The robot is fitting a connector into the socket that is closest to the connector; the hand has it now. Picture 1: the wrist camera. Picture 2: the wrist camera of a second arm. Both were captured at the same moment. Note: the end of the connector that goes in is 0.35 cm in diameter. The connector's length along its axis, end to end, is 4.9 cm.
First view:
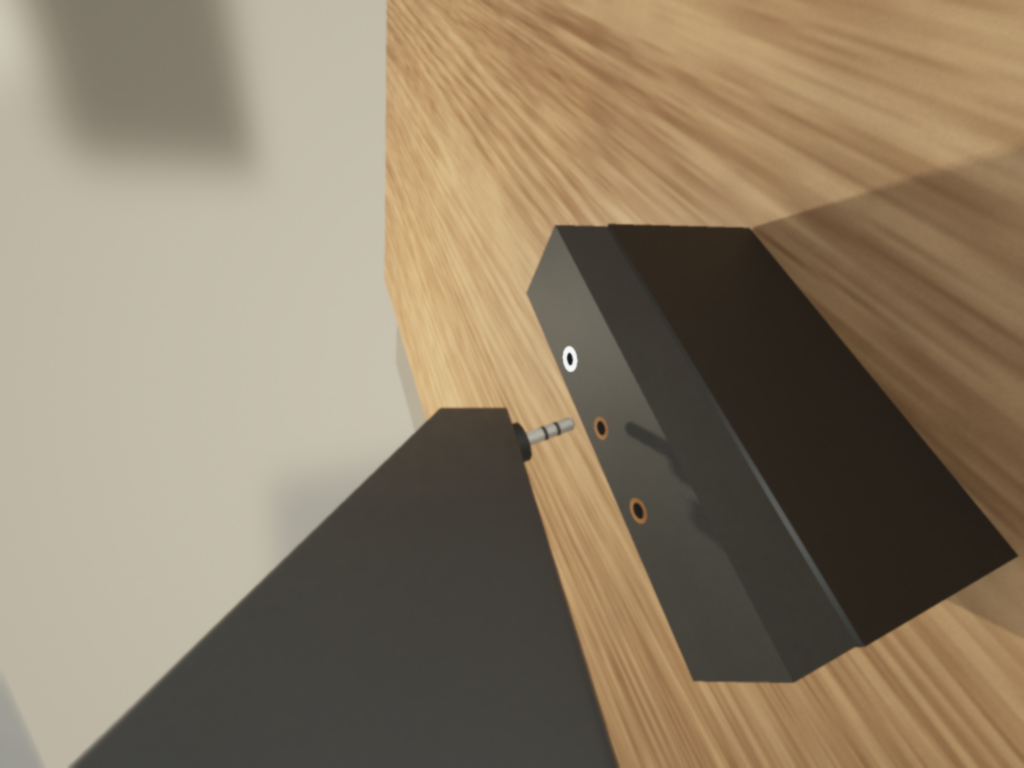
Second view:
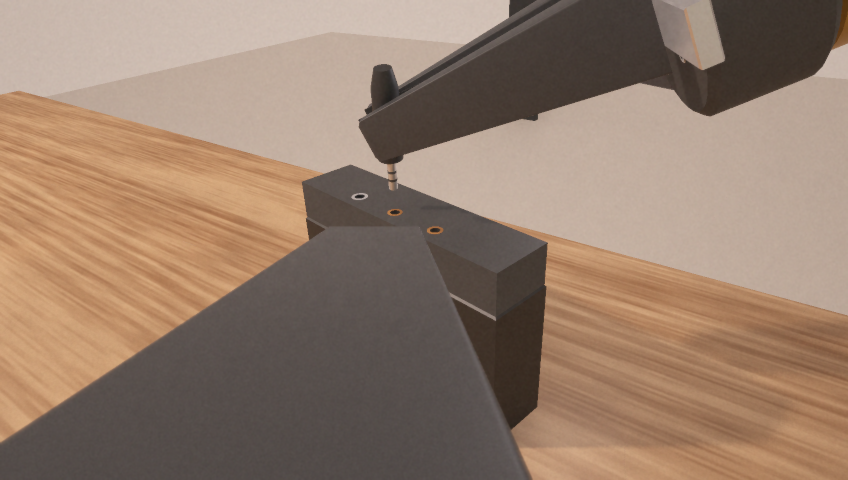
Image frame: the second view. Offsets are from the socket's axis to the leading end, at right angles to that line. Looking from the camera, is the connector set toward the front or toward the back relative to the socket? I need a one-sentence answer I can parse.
It is set toward the back.
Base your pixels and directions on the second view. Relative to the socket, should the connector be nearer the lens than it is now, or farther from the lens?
Nearer
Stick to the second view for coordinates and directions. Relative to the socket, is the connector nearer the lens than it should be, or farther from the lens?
Farther
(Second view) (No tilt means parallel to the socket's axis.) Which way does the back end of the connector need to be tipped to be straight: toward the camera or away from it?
The back end needs to be tipped away from the camera.
